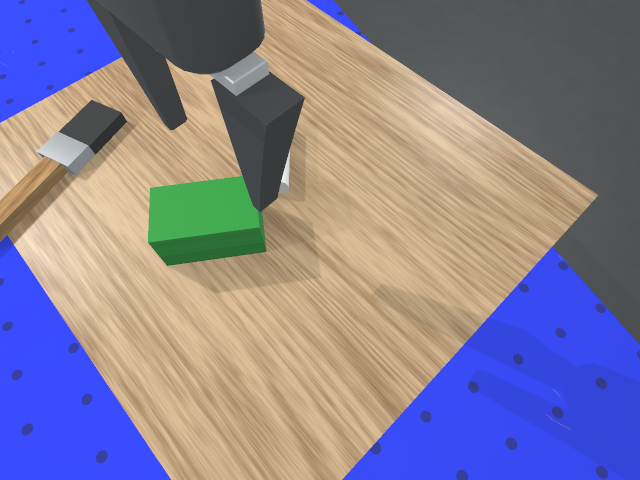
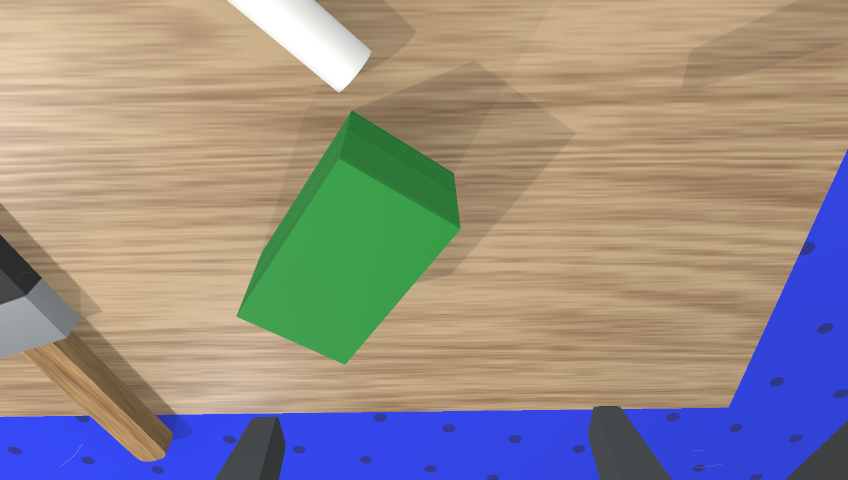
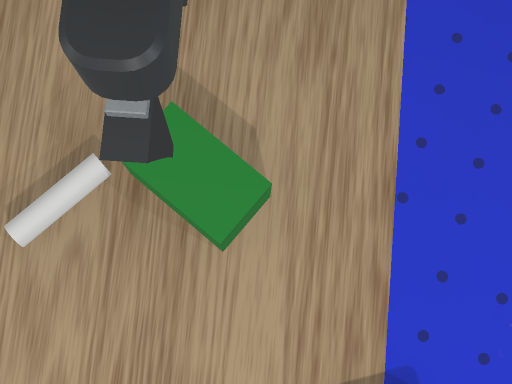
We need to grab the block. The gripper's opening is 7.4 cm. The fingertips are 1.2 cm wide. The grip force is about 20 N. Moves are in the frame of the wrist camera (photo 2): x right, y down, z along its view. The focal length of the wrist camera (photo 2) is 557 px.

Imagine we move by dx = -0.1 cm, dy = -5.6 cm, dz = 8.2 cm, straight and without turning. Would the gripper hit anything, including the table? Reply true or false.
true

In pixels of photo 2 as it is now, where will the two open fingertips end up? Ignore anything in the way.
[332, 213] and [524, 206]

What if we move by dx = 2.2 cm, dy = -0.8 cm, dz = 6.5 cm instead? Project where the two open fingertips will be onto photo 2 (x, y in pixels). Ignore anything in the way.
[391, 345] and [599, 339]
